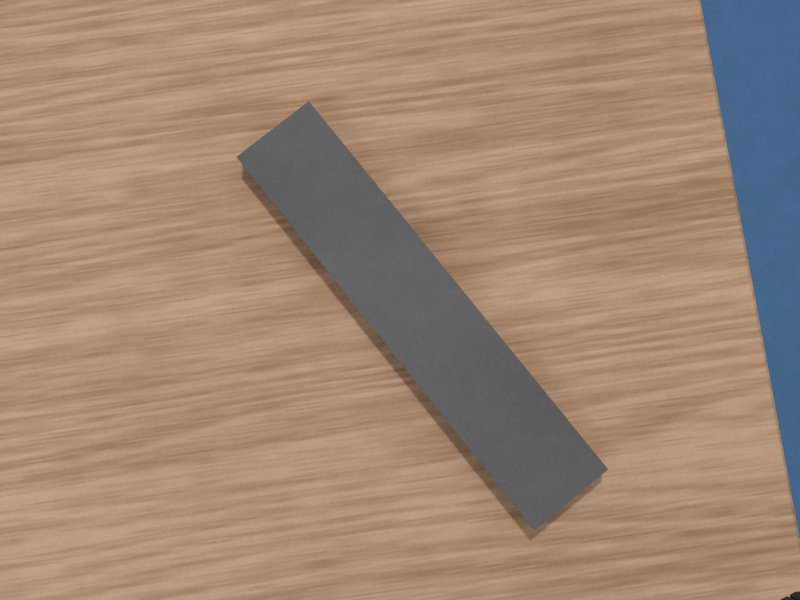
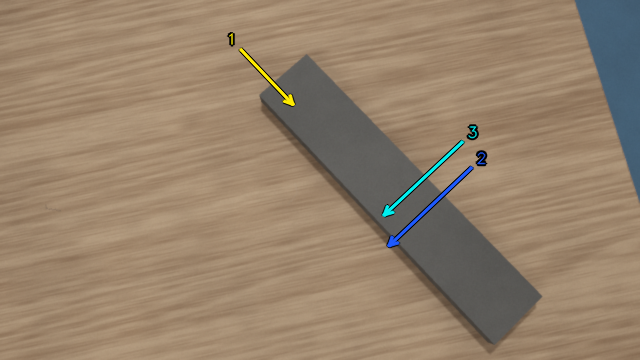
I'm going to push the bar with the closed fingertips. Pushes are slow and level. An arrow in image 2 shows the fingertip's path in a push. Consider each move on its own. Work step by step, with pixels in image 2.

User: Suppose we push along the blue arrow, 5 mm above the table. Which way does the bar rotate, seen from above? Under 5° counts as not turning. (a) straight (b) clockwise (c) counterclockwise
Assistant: Center of mass: (394, 193)
Path: (471, 167) to (389, 245)
Looking along the push, its line passes 21 mm left of the center of mass.
Pushing on the left turns it clockwise.
Answer: b

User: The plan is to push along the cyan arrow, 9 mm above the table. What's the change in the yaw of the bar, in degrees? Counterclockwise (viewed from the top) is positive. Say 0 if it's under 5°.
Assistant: Center of mass: (394, 193)
Path: (462, 142) to (384, 214)
Looking along the push, its line passes 5 mm left of the center of mass.
Pushing on the left turns it clockwise.
Answer: -16
